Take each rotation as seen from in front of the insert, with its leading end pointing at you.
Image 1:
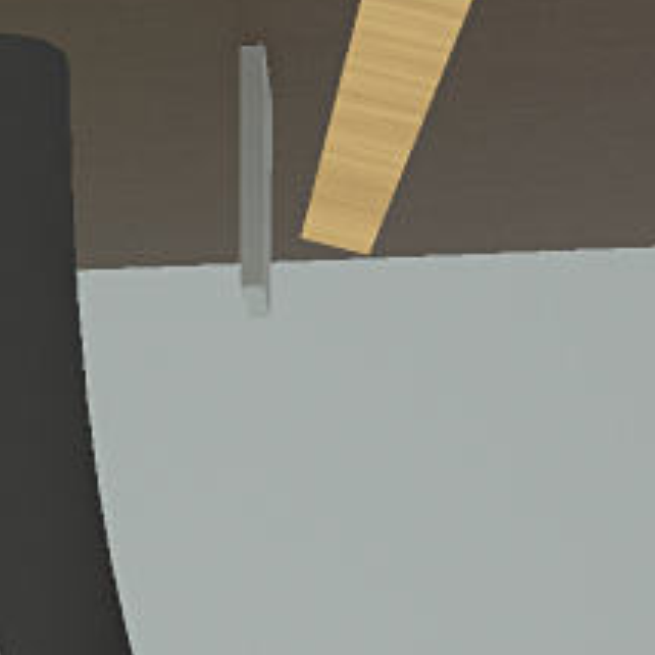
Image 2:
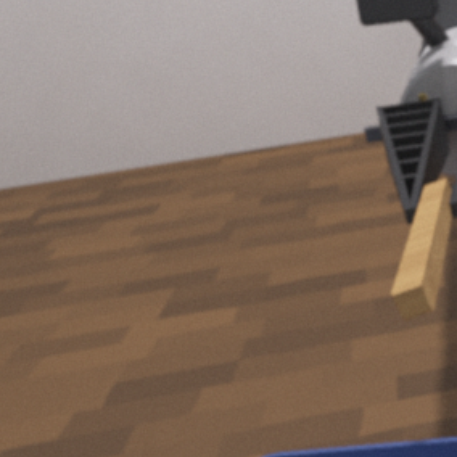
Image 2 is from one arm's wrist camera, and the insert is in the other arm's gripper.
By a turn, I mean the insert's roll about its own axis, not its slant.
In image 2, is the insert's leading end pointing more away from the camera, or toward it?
toward

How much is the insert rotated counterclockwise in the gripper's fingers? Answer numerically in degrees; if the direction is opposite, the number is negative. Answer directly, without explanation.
13
